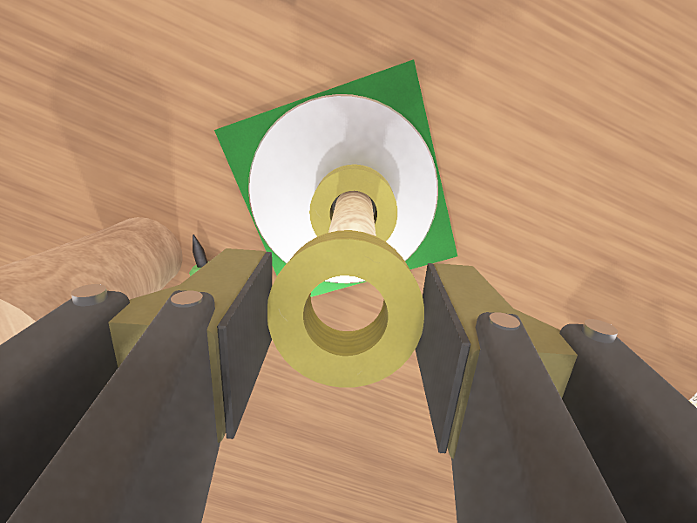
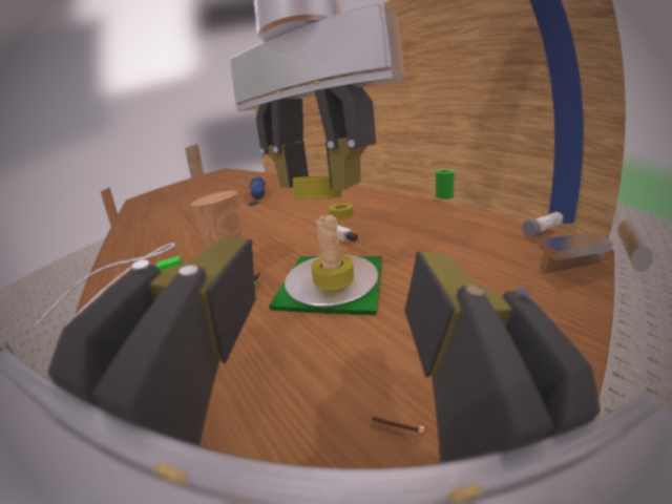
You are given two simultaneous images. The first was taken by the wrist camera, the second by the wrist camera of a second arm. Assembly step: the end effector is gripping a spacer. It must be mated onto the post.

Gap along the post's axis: 19.3 mm
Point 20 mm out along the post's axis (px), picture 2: (322, 193)
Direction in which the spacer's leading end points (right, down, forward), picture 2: [0.02, 0.95, 0.31]
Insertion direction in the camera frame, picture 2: [0.11, 0.89, 0.44]
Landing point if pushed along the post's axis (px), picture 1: (349, 269)
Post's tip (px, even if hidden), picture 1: (351, 249)
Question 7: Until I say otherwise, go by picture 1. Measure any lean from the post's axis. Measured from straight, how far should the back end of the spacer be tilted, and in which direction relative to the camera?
10°, away from the camera
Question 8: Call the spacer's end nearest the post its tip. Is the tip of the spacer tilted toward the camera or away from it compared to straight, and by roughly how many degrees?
Away from the camera, 10°
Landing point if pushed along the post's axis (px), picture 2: (321, 220)
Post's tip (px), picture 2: (326, 217)
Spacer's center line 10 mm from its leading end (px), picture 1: (346, 310)
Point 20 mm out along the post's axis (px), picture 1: (349, 276)
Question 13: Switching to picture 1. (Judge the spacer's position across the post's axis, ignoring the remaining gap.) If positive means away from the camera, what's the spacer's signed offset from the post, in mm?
+6.5 mm
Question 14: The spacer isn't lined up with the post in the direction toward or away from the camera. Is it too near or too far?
Too far
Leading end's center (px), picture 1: (347, 297)
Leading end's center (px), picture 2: (317, 196)
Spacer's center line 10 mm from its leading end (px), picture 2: (317, 183)
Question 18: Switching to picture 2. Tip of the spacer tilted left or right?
Left
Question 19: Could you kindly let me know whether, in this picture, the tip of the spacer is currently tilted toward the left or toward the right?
The tip is tilted toward the left.
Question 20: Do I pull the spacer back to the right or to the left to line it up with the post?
right
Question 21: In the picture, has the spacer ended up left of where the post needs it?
Yes
